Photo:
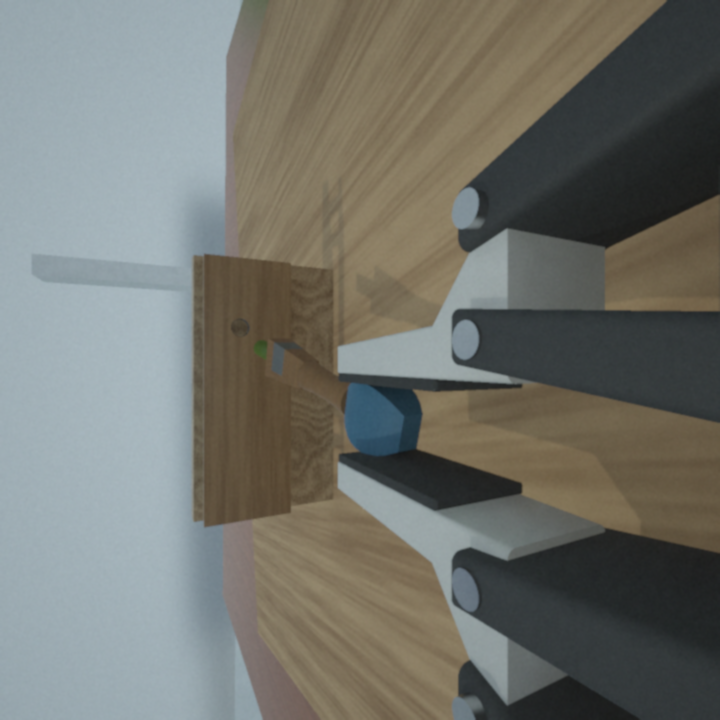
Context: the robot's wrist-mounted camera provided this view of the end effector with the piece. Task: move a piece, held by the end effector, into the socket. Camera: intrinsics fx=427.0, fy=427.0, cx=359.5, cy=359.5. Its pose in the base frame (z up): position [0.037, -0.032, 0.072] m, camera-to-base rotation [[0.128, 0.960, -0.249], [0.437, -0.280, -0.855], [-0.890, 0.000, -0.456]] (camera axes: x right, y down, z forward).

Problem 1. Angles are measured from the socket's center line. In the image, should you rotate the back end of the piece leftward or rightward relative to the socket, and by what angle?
Leftward, 9°
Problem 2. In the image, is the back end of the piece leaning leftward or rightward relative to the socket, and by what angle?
Rightward, 9°
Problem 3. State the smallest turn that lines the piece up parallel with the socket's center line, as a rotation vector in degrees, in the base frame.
[9, -3, 15]
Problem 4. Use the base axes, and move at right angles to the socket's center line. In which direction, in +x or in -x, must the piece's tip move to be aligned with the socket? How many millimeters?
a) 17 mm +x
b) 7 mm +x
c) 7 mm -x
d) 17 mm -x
c
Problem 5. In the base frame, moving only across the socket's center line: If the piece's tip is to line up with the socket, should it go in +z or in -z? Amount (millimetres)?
+z, 4 mm
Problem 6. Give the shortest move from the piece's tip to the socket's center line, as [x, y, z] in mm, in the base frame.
[-6.9, 2.0, 4.4]
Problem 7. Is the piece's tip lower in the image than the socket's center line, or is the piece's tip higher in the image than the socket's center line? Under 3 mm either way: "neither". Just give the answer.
Lower
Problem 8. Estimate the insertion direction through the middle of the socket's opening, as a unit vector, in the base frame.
[-0.28, -0.96, 0.00]
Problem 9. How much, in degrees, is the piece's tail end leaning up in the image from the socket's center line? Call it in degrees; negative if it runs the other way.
-15
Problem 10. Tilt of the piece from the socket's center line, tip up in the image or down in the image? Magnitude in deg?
Up, 15°
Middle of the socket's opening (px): (240, 327)
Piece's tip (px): (261, 347)
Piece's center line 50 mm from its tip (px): (344, 395)
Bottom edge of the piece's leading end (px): (260, 355)
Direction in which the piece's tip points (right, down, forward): [-0.58, -0.25, 0.77]
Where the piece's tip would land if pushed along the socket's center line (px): (252, 348)
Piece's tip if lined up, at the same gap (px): (247, 325)
